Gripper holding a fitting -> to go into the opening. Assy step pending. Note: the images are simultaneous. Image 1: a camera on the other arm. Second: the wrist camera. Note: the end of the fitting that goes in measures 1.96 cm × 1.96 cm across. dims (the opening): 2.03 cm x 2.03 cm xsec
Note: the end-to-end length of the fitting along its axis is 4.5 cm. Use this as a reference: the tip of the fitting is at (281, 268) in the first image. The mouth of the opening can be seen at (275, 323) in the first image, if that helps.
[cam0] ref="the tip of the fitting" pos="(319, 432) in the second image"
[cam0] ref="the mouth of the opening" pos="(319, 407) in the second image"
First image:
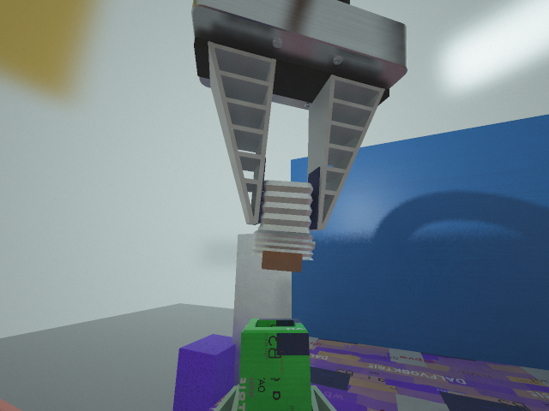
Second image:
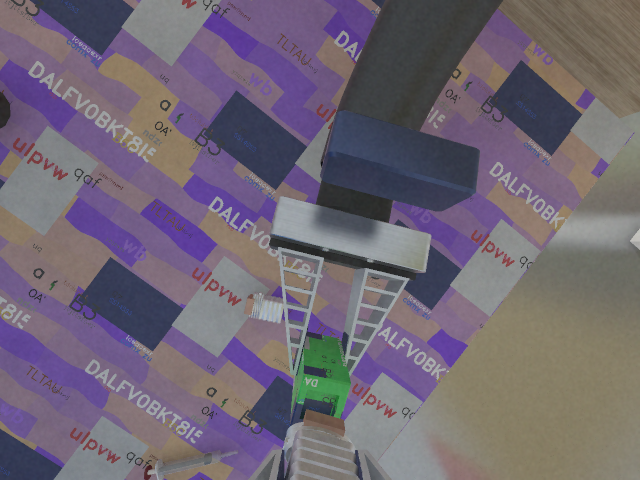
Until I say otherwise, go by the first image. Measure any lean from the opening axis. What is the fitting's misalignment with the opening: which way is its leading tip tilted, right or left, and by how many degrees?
Left, 5 degrees
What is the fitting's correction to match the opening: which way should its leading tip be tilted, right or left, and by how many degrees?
Right, 5 degrees
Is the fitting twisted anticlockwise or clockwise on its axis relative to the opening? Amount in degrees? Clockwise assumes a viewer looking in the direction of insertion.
Clockwise, 1°
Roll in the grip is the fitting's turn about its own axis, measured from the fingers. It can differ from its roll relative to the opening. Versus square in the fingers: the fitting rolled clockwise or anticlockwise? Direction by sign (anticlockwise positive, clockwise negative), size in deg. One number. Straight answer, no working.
-16
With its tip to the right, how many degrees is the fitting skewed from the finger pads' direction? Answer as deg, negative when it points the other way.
0
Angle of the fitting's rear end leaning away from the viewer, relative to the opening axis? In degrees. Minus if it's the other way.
-9
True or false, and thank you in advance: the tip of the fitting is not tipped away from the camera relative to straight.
False
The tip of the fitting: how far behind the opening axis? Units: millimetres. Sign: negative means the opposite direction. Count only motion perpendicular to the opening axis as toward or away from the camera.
-8
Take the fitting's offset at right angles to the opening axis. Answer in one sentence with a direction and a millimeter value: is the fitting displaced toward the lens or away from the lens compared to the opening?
It is displaced 8 mm toward the lens.
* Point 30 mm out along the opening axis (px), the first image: (275, 264)
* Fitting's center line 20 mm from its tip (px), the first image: (284, 231)
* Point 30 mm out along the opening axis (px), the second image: (322, 452)
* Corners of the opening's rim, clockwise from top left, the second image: (307, 389), (339, 395), (331, 424), (299, 418)
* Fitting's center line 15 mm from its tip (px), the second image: (319, 455)
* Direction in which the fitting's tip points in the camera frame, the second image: [0.00, 0.04, 1.00]
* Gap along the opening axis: 27 mm
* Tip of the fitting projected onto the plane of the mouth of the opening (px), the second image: (317, 394)
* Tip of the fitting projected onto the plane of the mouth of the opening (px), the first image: (281, 326)
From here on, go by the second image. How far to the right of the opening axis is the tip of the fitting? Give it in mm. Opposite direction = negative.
-1
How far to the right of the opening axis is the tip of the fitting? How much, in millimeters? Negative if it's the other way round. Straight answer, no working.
-1
